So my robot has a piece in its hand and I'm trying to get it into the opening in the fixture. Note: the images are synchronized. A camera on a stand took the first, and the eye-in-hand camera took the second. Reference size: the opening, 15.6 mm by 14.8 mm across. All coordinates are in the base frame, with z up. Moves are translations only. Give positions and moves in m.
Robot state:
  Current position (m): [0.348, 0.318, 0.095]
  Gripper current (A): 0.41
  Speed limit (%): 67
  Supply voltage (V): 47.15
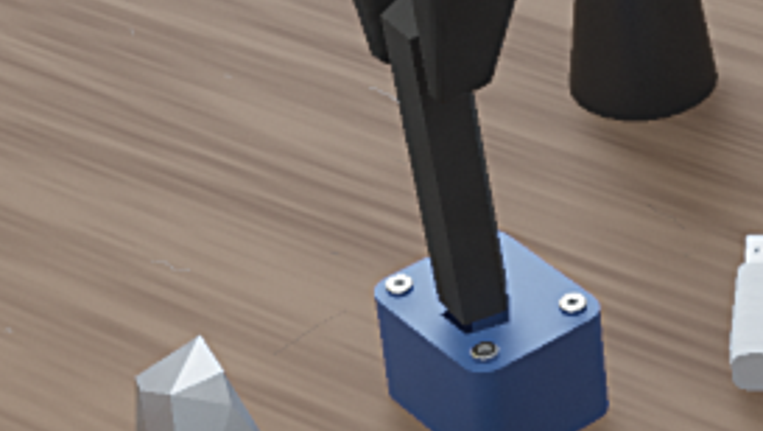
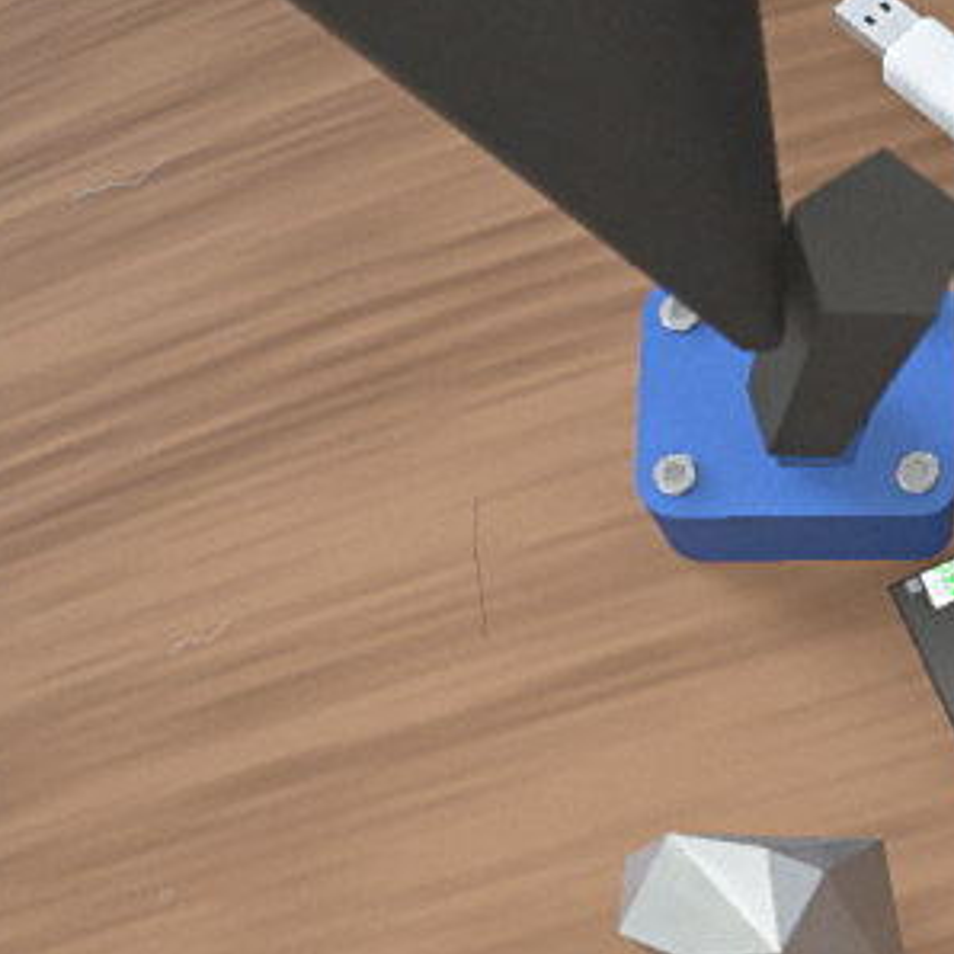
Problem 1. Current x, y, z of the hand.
[0.348, 0.318, 0.095]
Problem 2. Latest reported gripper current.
0.41 A
